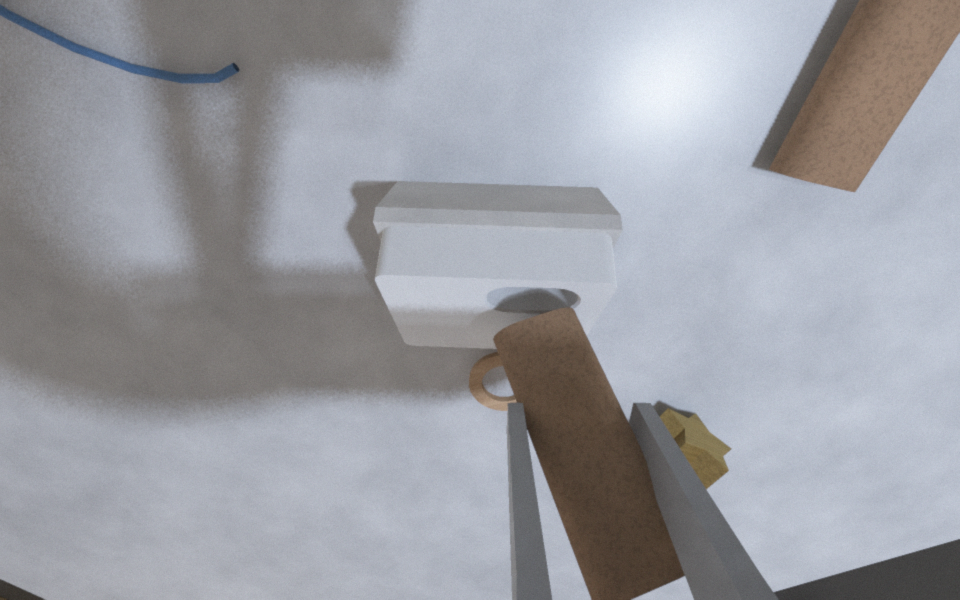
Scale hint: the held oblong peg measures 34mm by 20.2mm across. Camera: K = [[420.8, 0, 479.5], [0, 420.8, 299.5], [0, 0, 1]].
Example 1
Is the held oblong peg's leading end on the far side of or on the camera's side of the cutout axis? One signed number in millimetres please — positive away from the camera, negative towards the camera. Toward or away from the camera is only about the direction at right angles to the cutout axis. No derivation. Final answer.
9.3

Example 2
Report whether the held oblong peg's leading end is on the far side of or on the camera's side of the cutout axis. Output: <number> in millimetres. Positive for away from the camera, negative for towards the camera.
9.3

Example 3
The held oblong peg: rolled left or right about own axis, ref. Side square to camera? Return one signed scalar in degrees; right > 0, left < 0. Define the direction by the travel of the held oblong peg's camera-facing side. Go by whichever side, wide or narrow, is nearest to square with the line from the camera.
15

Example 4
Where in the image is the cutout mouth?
(531, 301)

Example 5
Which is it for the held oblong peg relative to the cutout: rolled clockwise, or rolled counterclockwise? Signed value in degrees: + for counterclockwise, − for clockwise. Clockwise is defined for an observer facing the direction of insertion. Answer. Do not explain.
0

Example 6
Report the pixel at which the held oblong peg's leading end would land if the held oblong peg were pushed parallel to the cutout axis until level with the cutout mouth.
(533, 311)

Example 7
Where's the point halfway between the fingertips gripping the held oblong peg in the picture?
(576, 412)

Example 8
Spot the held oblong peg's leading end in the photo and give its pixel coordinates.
(533, 326)

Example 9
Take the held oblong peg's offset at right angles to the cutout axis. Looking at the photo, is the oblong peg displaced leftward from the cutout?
No

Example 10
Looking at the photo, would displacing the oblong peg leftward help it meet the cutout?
Yes

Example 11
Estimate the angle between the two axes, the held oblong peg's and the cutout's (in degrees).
21
